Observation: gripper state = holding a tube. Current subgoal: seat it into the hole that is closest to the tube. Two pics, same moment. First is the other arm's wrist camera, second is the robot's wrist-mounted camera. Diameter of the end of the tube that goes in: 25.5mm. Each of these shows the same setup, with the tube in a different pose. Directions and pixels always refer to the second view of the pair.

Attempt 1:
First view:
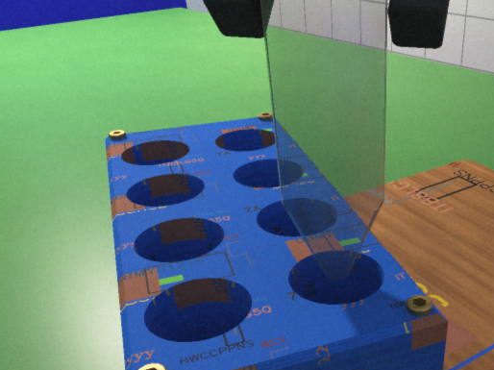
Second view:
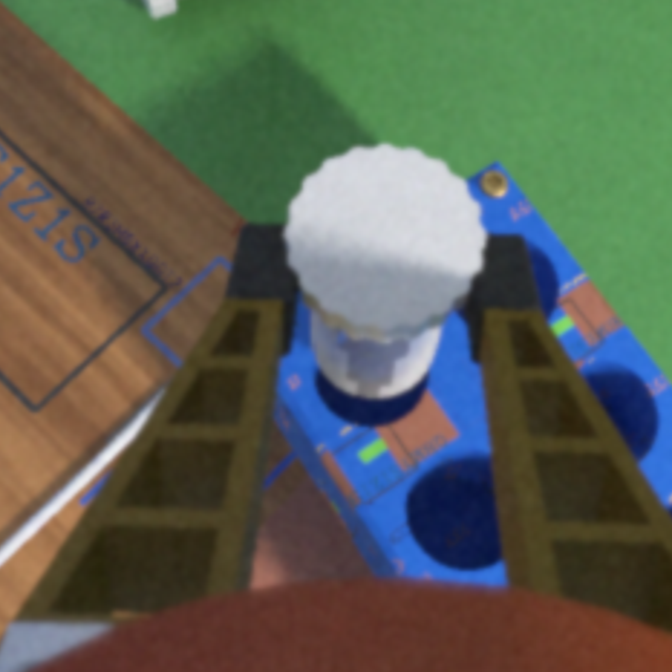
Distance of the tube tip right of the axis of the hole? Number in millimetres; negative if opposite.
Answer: -0.1
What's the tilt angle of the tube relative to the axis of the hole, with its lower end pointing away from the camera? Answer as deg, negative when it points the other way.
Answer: 0
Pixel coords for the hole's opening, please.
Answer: (371, 370)
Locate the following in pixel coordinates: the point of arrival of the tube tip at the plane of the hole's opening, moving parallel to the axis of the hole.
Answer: (370, 369)

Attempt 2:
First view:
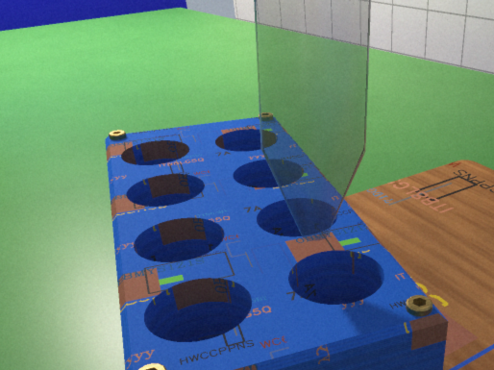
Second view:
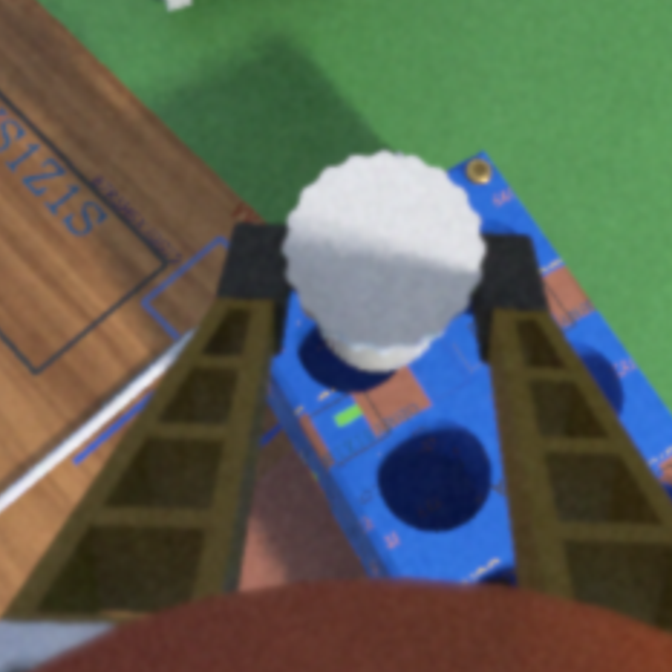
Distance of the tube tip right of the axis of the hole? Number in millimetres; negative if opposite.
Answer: 5.8
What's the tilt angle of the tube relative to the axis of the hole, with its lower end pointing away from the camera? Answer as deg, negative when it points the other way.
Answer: 10
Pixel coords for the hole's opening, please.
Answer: (351, 340)
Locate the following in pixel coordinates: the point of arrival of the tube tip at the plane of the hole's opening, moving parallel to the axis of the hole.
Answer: (375, 343)
